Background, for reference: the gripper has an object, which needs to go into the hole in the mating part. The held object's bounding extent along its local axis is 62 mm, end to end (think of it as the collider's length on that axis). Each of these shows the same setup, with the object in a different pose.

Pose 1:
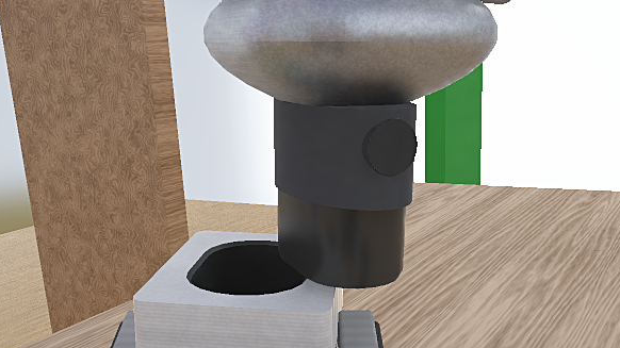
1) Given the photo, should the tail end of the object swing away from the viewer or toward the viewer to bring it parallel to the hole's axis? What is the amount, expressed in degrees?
Toward, 1°

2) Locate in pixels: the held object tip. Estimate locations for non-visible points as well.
(337, 264)

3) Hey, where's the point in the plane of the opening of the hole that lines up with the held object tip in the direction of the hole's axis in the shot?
(337, 268)

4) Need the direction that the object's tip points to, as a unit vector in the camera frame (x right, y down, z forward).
[0.00, 0.95, 0.31]

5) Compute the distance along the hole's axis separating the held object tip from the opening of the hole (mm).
0.8 mm

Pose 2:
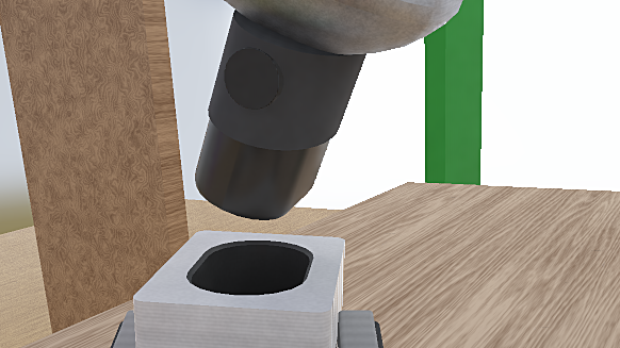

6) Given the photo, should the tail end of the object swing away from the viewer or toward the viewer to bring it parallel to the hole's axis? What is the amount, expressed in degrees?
Away, 15°

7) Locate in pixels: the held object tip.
(255, 184)

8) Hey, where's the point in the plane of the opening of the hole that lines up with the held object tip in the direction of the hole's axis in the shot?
(255, 261)

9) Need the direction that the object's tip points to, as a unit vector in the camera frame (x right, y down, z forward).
[-0.31, 0.80, 0.51]

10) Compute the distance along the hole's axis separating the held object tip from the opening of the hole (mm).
15.2 mm

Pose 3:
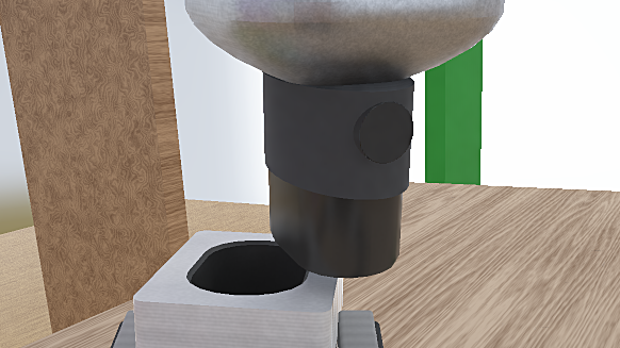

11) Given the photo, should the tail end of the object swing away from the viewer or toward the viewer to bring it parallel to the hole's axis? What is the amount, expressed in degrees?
Away, 5°

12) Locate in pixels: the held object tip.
(331, 246)

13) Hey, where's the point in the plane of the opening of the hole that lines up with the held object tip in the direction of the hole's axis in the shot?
(330, 276)

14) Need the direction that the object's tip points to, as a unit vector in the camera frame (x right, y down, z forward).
[0.01, 0.92, 0.40]

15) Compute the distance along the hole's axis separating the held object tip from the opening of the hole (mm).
5.9 mm

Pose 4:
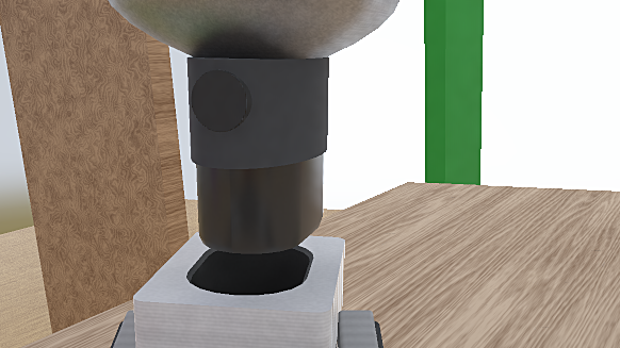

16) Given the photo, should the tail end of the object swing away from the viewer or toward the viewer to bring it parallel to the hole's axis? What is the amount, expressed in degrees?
0°

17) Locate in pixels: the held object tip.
(263, 231)

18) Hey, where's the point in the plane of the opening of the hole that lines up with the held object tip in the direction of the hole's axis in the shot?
(263, 272)

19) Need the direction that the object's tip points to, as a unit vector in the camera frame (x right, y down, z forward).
[-0.01, 0.95, 0.31]

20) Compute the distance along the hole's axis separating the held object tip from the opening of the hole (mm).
8.0 mm

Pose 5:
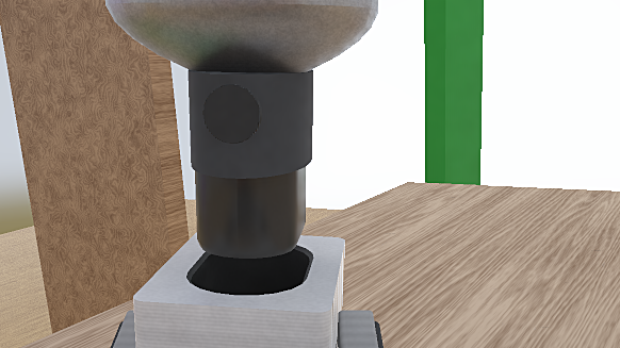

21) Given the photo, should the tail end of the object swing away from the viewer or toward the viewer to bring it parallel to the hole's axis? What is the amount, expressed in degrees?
0°

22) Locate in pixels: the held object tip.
(254, 236)

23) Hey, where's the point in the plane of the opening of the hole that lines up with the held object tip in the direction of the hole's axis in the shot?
(254, 264)

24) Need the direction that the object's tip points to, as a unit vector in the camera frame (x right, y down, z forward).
[-0.02, 0.95, 0.31]

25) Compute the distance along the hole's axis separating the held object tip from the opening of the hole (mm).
5.7 mm

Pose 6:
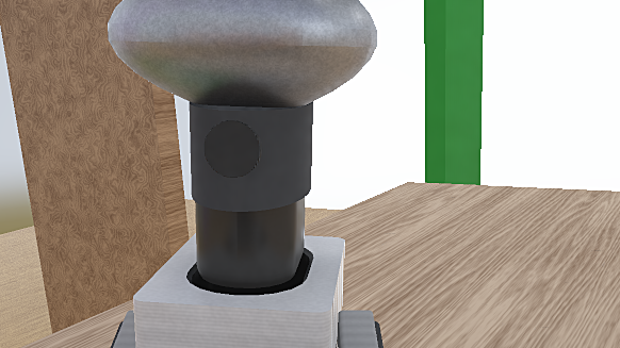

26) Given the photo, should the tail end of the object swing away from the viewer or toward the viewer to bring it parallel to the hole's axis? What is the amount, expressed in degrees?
0°

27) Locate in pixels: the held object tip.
(253, 262)

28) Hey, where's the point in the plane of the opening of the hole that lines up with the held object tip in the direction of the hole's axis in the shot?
(253, 264)

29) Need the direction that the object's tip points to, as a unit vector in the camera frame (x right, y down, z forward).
[-0.02, 0.95, 0.31]

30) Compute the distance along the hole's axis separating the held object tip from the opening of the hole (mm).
0.3 mm
